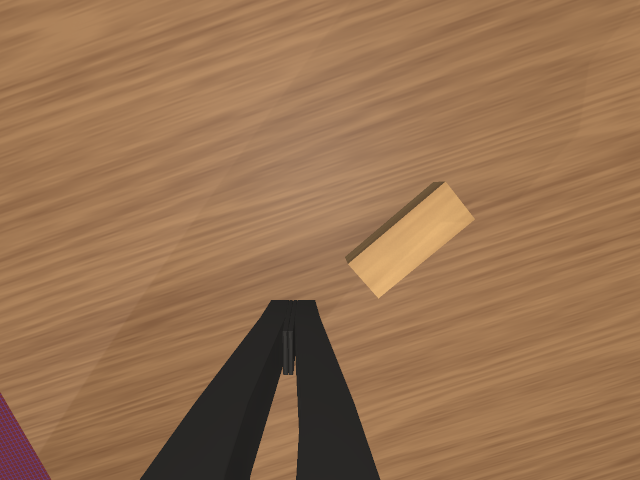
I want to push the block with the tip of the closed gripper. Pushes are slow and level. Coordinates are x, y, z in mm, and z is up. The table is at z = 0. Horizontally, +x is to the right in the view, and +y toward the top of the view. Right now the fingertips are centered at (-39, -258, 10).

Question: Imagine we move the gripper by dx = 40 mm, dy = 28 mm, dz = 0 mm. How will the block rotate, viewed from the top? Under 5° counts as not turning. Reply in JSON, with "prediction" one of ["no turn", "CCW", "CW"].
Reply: {"prediction": "no turn"}

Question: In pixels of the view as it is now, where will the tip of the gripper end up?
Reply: (371, 264)

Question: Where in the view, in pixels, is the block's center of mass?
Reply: (406, 239)

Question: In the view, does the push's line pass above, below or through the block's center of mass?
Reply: Through it
